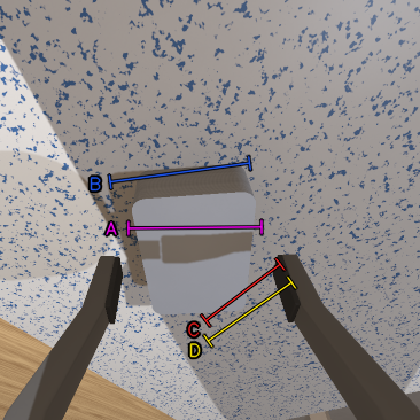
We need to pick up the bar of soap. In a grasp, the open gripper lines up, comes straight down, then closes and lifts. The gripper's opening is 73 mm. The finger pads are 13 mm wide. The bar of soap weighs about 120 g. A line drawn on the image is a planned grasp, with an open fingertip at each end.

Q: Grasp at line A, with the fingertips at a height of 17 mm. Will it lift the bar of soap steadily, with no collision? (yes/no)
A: yes
